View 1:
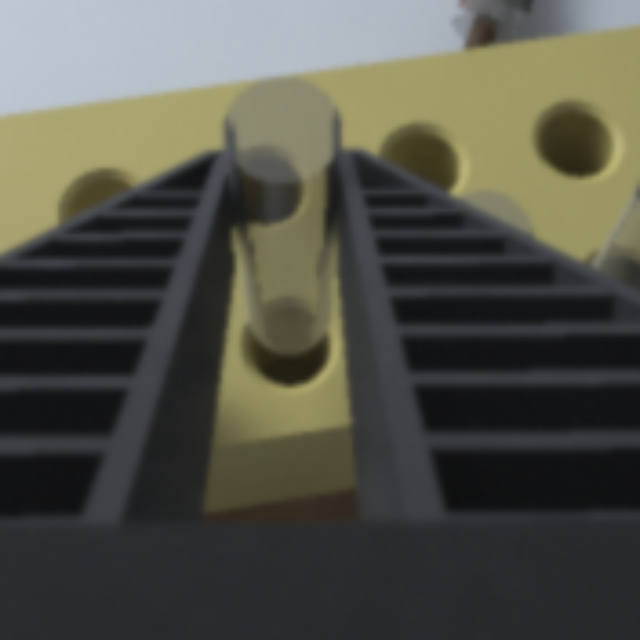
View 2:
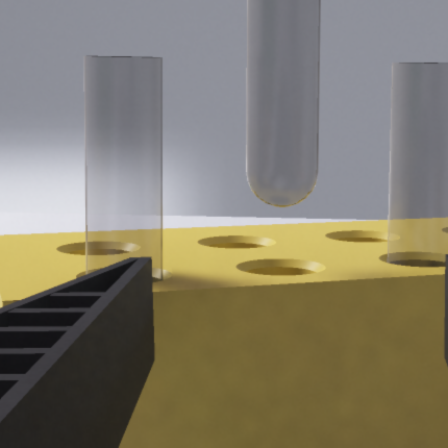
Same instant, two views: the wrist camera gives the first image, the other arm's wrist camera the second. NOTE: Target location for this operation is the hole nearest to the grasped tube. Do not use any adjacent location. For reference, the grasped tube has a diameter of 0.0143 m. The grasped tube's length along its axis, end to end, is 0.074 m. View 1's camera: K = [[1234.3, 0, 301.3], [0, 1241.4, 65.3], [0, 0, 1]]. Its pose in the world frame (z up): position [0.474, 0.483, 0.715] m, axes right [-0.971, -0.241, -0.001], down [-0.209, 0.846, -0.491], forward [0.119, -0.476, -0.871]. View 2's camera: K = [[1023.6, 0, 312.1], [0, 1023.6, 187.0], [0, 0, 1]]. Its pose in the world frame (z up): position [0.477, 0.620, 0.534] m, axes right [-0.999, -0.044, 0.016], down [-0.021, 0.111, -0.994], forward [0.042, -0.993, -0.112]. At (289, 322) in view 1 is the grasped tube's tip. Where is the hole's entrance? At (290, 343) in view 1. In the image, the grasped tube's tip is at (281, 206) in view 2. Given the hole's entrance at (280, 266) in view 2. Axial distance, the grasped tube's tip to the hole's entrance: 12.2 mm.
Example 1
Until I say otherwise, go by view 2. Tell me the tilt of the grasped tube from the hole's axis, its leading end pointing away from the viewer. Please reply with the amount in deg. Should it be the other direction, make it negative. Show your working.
If it were straight, the grasped tube would be seen about 83° from end-on
It's seen about 83° from end-on
Its top leans 83 - 83 = 0°
So: 0
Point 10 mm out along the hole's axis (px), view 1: (289, 326)
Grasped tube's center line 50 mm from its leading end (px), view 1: (285, 208)
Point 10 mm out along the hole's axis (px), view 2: (281, 217)
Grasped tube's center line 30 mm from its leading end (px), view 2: (283, 53)
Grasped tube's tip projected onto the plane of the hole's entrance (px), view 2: (281, 266)
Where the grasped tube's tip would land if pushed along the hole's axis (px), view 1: (290, 343)
